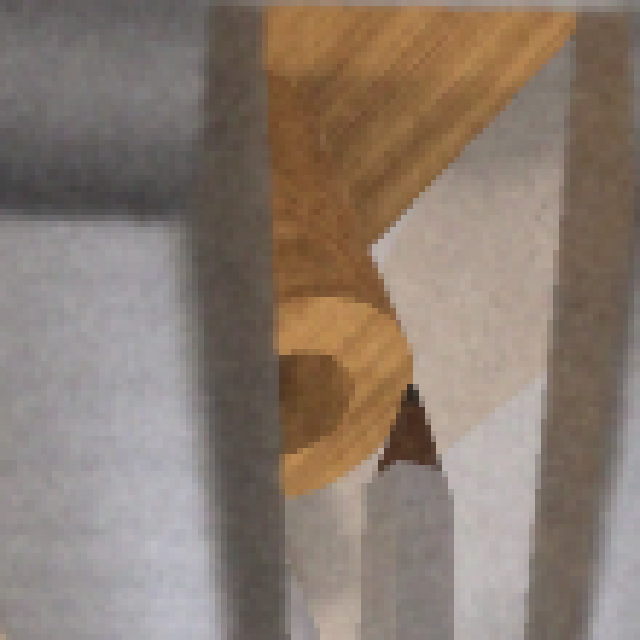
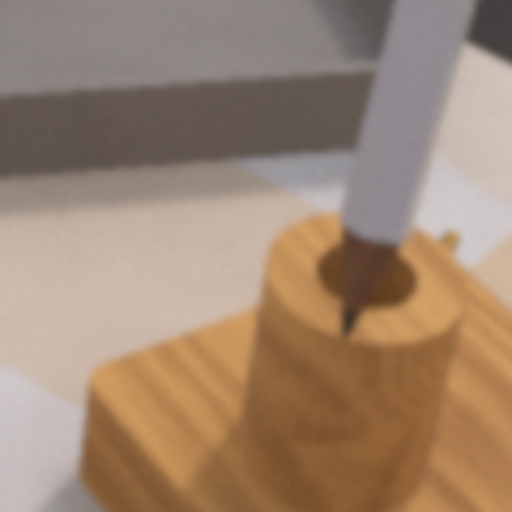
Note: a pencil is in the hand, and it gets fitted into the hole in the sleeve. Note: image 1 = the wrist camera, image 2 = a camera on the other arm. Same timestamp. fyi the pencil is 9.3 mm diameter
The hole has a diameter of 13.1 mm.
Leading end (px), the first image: [411, 387]
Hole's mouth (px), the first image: [290, 404]
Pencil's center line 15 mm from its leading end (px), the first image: [409, 503]
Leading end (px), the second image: [345, 335]
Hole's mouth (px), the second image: [367, 275]
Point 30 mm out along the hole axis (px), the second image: [406, 80]
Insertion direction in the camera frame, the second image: [-0.12, 0.84, 0.54]
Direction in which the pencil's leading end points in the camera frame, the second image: [-0.23, 0.94, 0.23]
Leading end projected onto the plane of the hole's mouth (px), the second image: [345, 337]
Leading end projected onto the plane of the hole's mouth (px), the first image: [410, 385]
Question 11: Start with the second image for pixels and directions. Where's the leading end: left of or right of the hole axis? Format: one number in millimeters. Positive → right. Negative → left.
-1
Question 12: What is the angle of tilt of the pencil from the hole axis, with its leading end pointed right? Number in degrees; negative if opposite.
-4
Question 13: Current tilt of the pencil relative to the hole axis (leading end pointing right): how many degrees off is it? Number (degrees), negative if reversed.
-4
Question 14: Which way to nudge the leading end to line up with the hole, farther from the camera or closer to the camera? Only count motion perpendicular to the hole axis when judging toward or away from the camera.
Farther
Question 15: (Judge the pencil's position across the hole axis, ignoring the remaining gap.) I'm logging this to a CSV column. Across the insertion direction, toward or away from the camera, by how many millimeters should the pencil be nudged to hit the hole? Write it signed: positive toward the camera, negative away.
-13
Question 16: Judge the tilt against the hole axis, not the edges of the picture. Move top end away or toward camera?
toward
